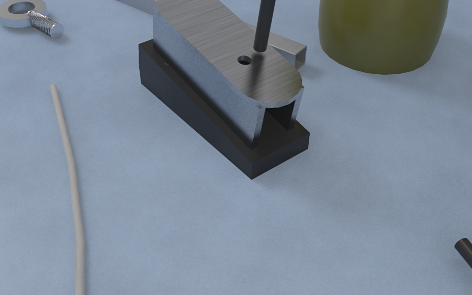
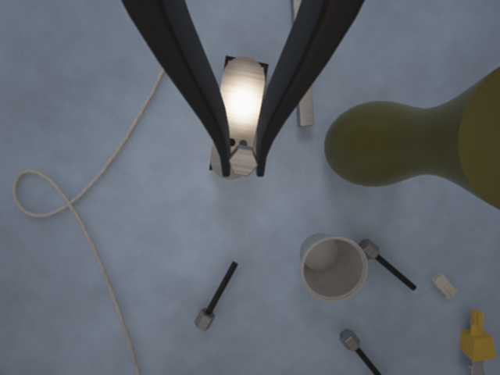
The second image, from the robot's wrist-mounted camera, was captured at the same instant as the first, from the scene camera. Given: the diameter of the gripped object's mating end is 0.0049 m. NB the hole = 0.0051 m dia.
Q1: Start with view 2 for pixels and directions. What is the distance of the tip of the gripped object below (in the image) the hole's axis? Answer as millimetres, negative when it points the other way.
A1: 1
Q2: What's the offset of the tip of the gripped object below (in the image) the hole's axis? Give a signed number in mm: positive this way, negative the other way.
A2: 1
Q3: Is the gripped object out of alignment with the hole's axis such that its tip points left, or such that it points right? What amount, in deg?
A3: 0°
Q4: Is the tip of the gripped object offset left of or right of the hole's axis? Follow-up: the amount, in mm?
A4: right, 7 mm
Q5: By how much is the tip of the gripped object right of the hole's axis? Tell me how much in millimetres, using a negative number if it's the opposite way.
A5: 7
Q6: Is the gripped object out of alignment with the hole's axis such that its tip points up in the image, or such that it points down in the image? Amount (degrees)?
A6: 0°
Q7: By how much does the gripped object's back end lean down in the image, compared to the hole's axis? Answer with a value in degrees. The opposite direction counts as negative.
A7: 0
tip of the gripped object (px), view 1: (259, 47)
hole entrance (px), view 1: (244, 60)
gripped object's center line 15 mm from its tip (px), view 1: (266, 13)
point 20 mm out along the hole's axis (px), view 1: (251, 13)
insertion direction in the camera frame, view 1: [-0.11, 0.66, 0.75]
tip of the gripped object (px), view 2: (243, 143)
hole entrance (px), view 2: (231, 142)
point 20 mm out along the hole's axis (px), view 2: (229, 147)
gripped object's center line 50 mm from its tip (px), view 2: (243, 159)
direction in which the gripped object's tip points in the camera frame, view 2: [-0.02, -0.29, 0.96]
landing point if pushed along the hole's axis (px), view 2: (243, 143)
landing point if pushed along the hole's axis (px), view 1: (259, 52)
